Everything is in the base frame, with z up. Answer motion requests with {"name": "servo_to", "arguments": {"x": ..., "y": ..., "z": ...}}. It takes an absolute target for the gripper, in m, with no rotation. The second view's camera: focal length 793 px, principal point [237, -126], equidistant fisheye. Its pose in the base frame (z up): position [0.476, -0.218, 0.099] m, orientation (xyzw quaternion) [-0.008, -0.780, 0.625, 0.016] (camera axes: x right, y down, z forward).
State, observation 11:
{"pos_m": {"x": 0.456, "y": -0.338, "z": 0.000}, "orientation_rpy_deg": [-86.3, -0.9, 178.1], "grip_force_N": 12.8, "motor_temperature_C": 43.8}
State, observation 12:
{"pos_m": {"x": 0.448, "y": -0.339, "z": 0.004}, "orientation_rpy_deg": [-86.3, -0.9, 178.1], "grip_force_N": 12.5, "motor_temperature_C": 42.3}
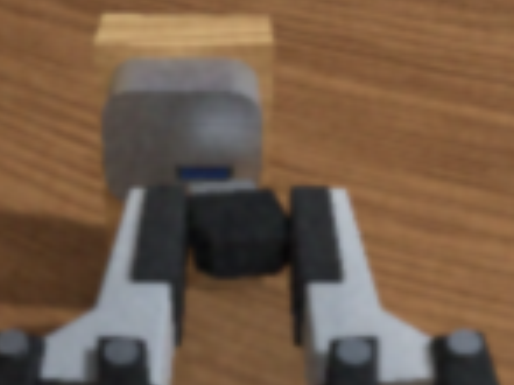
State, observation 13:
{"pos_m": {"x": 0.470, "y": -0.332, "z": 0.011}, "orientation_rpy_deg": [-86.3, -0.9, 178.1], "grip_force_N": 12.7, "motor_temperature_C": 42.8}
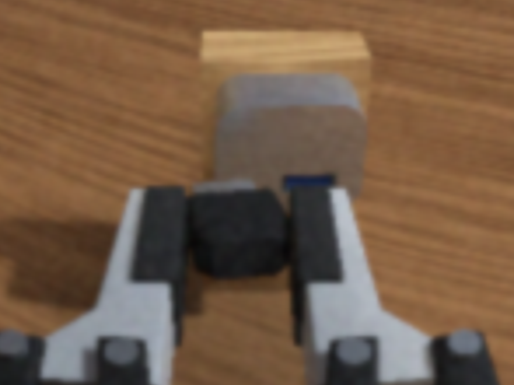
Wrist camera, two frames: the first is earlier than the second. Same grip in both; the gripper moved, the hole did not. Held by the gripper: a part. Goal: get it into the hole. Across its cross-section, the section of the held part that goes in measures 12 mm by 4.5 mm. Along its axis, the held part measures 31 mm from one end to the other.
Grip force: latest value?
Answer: 12.7 N
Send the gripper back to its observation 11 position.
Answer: {"name": "servo_to", "arguments": {"x": 0.456, "y": -0.338, "z": 0.000}}
